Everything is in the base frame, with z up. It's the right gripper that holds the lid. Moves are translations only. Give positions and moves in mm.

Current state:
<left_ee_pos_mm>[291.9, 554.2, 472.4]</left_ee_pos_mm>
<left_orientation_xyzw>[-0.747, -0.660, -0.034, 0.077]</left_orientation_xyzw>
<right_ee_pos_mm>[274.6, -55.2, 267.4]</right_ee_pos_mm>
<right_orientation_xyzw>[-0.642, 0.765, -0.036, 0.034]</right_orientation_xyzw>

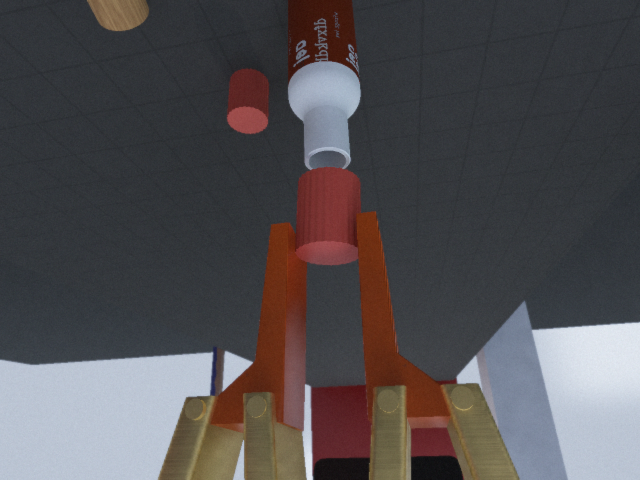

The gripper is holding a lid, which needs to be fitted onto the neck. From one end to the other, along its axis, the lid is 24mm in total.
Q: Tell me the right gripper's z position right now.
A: 267.4

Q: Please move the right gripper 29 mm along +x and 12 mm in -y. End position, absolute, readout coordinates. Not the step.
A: [303.6, -67.2, 267.4]
